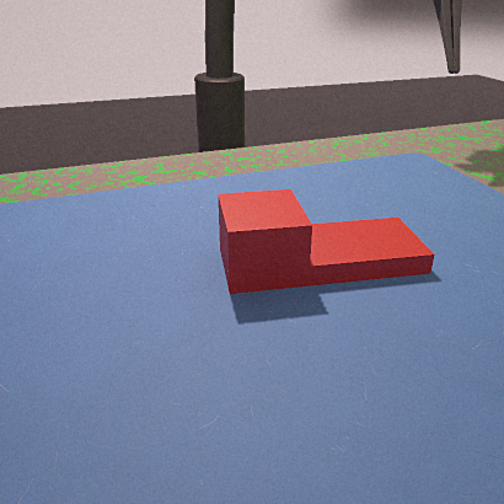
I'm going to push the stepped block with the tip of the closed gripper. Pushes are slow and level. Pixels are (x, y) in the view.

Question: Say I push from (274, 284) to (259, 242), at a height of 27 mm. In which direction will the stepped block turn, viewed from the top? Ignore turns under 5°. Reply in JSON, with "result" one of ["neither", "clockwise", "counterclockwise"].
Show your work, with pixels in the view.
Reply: In the view, it goes mostly up.
The center of mass is at (297, 242). Projected to the push's height, it's at (298, 230).
The push's line passes left of the center of mass.
Pushing up, left of the center of mass, turns it clockwise.
Answer: {"result": "clockwise"}
